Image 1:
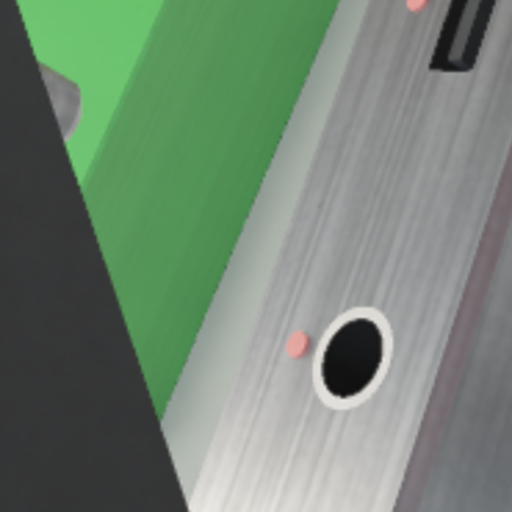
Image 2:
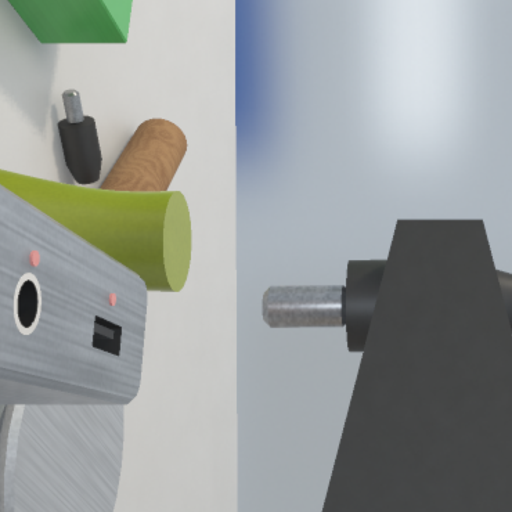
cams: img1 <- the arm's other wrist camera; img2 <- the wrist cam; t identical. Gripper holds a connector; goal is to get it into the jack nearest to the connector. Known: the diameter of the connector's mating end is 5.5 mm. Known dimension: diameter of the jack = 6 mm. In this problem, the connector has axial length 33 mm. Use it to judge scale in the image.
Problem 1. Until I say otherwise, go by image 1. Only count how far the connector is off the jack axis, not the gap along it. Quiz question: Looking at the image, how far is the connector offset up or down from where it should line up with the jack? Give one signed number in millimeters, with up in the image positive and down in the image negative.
+4.5 mm
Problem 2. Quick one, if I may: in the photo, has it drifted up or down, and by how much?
Up, 4.5 mm
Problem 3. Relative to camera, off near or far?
Far
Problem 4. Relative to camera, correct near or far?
Near
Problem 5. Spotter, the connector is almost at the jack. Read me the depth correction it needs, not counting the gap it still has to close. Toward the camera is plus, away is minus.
+1.4 mm
